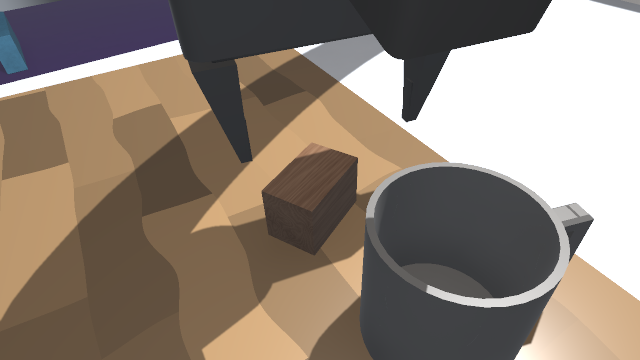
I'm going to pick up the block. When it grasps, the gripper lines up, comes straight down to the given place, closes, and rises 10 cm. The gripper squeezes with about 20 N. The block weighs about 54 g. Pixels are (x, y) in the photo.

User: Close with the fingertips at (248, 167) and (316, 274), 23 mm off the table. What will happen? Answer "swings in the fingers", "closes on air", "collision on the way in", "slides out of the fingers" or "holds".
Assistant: slides out of the fingers
